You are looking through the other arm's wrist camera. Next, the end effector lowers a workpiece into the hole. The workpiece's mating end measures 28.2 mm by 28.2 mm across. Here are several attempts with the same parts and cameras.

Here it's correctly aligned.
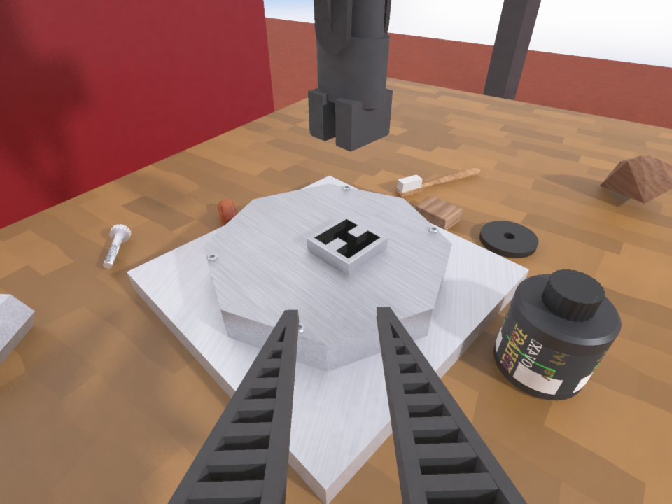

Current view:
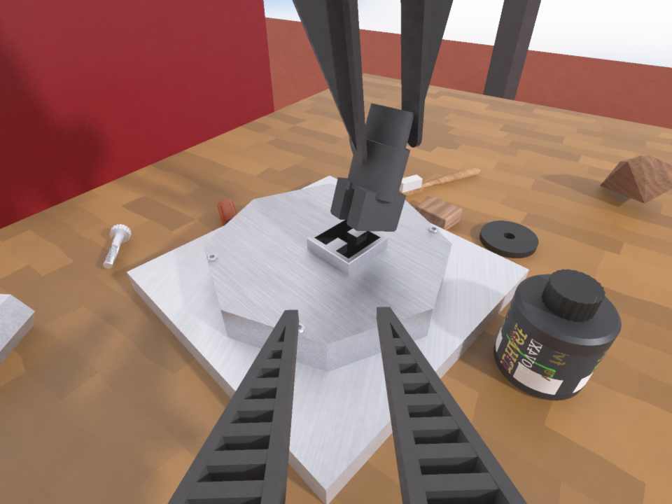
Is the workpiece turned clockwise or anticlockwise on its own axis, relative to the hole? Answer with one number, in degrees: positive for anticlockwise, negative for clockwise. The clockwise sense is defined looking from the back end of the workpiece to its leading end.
-15
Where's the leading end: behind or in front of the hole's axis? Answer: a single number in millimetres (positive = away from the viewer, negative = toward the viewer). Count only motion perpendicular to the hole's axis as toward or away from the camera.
-1
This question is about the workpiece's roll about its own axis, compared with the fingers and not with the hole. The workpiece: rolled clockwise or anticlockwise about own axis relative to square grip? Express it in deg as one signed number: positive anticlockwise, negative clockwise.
15
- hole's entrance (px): x=347, y=237
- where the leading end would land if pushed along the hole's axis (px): x=361, y=239

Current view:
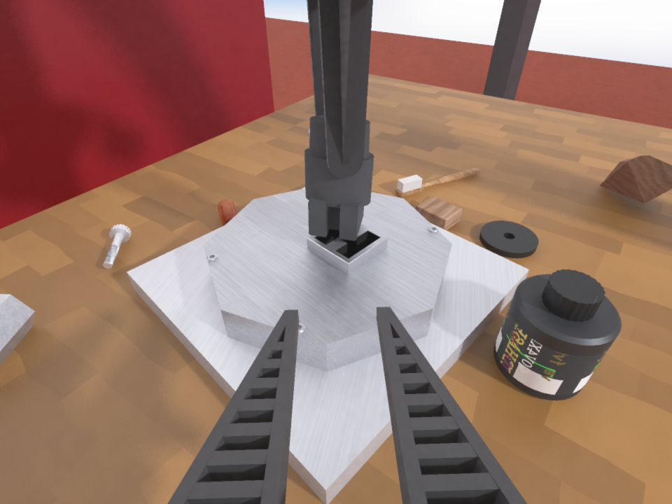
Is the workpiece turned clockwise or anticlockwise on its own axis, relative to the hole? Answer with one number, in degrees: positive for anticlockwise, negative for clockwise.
33
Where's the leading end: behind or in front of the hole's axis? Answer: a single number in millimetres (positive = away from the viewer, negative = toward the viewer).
6
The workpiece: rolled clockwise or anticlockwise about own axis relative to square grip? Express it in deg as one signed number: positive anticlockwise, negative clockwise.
-24
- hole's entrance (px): x=347, y=237
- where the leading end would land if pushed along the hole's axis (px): x=337, y=231

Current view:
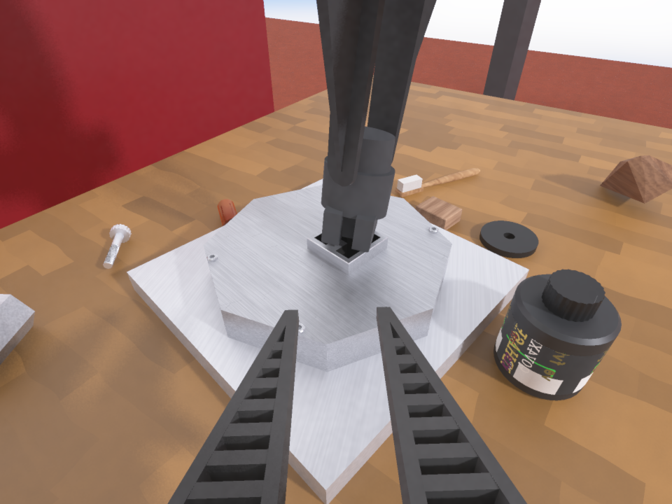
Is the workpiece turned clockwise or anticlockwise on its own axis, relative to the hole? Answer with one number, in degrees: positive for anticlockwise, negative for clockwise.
31
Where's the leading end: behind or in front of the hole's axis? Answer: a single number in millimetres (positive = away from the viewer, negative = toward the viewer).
1
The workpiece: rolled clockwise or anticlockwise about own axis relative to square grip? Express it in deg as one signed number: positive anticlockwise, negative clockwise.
31
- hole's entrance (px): x=347, y=237
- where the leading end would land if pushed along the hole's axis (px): x=349, y=236

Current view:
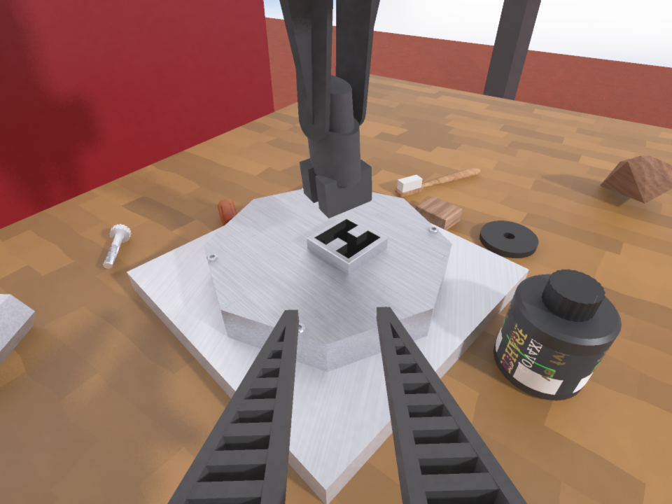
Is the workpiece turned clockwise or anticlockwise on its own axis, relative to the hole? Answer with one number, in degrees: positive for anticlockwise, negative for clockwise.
-15
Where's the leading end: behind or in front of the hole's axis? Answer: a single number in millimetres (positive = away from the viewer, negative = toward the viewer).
3
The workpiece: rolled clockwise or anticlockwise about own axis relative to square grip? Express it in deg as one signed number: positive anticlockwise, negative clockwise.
-15
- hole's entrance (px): x=347, y=237
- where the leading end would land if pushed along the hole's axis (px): x=337, y=234

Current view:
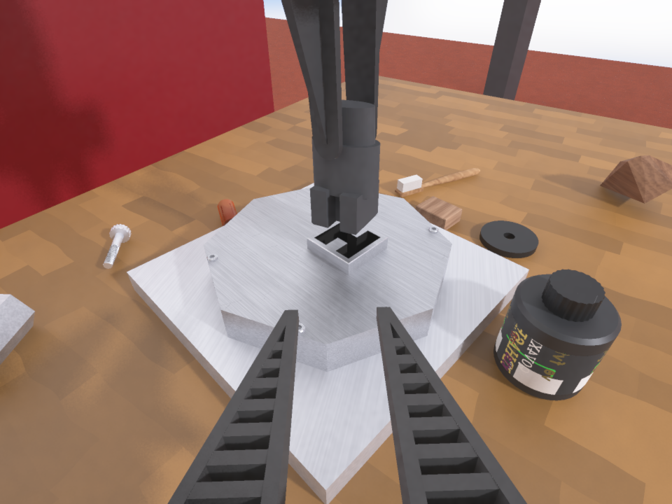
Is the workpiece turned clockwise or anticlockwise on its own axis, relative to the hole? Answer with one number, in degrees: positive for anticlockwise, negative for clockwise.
16
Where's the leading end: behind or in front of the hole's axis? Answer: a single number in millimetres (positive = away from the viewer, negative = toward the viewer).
-2
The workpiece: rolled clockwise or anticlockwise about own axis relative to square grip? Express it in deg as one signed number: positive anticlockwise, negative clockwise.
16
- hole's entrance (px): x=347, y=237
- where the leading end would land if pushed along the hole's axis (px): x=345, y=239

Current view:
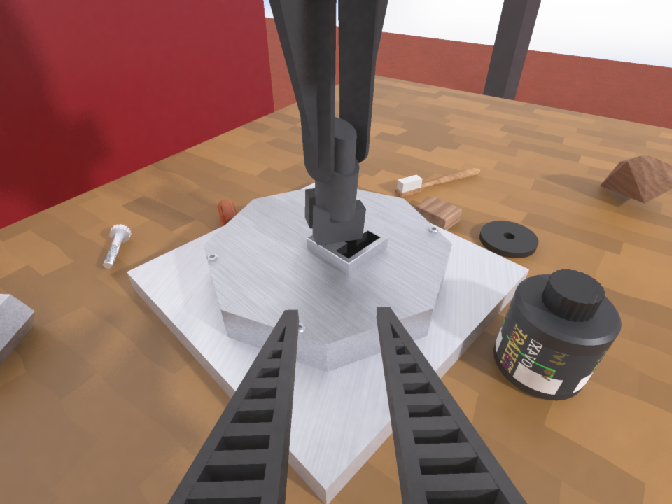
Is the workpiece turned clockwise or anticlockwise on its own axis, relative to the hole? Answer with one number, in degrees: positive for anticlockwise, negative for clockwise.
-28
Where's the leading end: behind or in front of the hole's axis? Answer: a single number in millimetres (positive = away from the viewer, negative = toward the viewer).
7
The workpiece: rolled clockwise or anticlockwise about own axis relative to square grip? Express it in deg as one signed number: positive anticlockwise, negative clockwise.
-32
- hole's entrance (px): x=347, y=237
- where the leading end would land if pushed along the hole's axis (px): x=332, y=230
